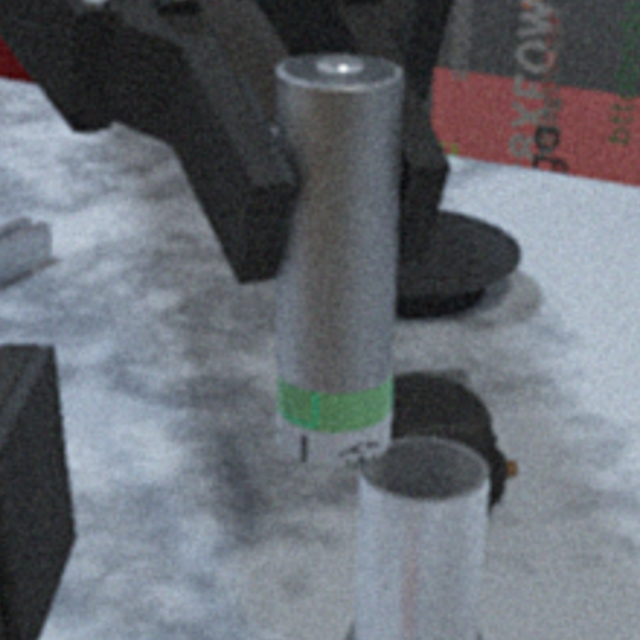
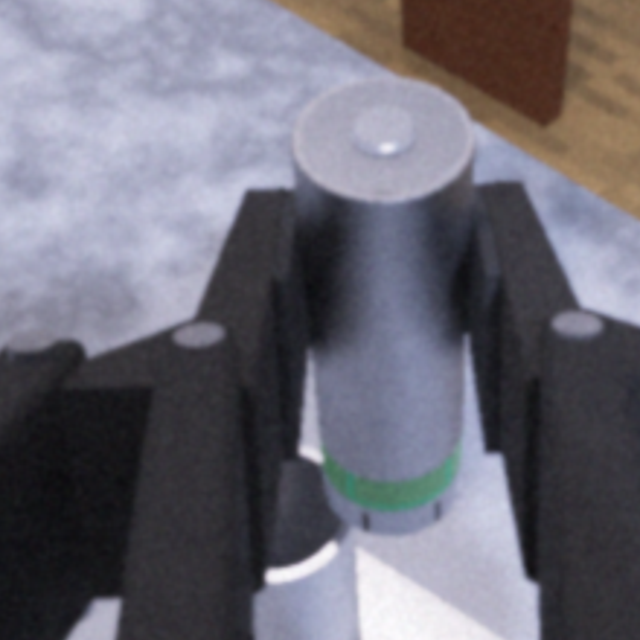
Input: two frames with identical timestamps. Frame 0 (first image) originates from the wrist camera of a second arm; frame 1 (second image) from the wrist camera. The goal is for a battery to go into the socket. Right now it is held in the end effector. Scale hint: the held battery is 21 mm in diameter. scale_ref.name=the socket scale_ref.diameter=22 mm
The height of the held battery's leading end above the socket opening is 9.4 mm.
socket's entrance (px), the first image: [424, 469]
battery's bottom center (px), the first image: [333, 440]
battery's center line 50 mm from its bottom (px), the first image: [337, 184]
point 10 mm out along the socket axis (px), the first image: [427, 423]
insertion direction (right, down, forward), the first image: [-0.05, 0.89, 0.46]
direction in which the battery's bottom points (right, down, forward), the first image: [-0.04, 0.89, 0.45]
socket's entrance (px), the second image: [274, 509]
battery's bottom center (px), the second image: [392, 477]
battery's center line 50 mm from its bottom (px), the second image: [386, 253]
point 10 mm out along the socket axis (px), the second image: [269, 473]
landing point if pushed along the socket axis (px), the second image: [393, 510]
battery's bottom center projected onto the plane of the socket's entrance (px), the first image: [332, 483]
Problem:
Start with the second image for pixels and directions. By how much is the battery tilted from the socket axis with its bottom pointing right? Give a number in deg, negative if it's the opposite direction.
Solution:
0
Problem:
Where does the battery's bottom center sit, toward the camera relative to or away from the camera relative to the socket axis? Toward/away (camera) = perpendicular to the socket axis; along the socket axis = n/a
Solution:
toward
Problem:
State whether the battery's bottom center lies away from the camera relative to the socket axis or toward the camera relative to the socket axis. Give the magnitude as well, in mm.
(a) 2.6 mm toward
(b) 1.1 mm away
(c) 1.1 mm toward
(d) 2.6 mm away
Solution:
a
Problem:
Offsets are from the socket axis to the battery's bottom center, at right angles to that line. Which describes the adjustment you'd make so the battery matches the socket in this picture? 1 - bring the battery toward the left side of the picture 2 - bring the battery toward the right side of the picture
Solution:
1
